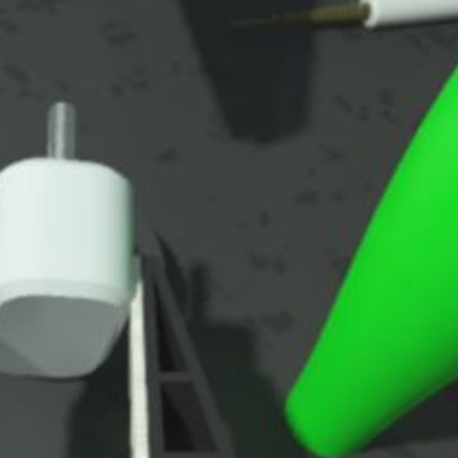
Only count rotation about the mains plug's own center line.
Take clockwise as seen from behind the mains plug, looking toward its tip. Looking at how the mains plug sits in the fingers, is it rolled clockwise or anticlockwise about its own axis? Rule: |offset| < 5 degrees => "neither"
Clockwise

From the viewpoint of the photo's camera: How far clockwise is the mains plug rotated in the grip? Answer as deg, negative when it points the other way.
10

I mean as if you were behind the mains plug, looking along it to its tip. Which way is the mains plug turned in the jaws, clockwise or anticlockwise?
Clockwise
